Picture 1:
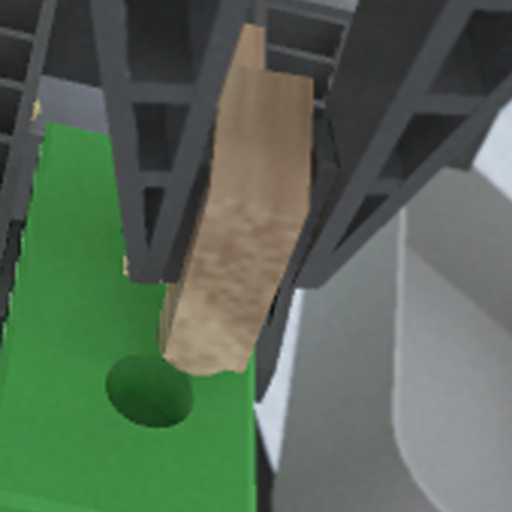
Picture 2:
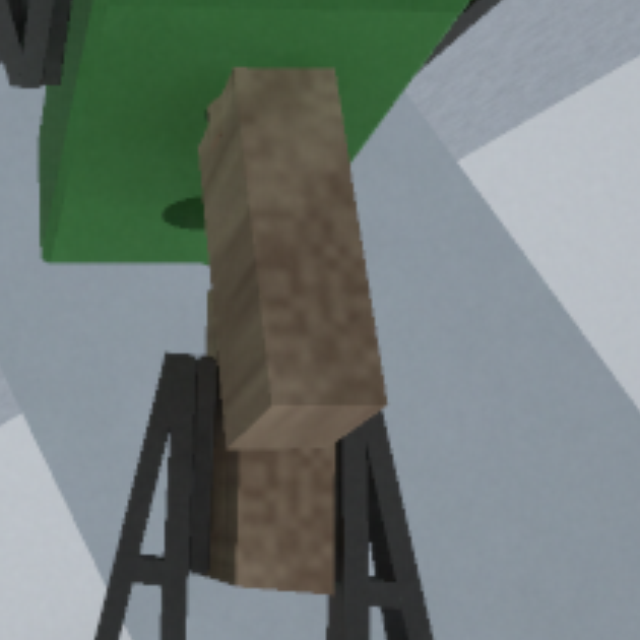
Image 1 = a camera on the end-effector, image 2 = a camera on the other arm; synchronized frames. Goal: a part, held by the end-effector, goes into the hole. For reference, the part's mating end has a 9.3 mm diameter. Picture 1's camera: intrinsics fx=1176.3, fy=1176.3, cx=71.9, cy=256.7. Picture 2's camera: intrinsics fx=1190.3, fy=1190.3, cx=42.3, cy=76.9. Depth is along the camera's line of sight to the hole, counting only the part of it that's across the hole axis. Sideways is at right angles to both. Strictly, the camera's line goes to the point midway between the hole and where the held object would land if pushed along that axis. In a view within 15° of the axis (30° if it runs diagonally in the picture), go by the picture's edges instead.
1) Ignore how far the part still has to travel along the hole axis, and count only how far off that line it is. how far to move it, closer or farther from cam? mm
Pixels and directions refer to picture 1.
closer, 8 mm
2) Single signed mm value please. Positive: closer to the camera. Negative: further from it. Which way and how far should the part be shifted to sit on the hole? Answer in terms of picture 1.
8
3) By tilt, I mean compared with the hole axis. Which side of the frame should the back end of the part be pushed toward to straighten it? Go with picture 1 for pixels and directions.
Right
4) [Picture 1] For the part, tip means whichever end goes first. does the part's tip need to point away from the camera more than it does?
no
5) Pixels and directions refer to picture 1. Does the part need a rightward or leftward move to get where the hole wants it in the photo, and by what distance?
Leftward, 3 mm
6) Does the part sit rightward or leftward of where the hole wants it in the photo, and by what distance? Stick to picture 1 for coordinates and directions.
Rightward, 3 mm
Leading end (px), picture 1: (197,340)
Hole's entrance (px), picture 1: (149,390)
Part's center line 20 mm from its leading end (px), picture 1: (231,233)
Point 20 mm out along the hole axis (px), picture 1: (200,265)
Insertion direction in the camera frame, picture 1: [-0.20, 0.68, 0.71]
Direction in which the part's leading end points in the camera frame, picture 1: [-0.08, 0.58, 0.81]
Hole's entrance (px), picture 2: (208,213)
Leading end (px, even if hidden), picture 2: (269,205)
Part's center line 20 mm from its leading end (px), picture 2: (264,415)
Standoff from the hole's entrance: 2 mm
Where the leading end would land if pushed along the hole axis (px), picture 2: (267,187)
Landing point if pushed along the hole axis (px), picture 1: (192,351)
